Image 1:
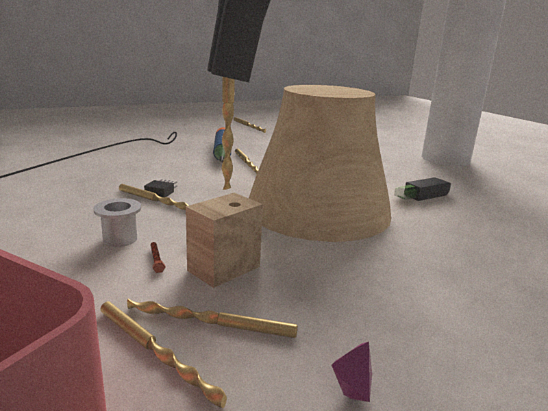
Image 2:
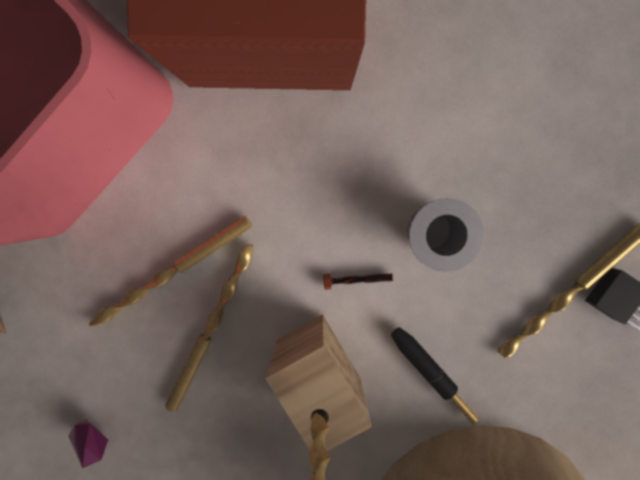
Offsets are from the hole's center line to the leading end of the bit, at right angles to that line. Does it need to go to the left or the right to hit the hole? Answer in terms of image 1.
right
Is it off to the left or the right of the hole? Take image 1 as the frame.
left
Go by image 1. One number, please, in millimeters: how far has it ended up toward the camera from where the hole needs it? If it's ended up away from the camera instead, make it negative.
+1 mm
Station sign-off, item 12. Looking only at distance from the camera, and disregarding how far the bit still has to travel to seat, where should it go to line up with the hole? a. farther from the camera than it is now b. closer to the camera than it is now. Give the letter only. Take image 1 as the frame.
a
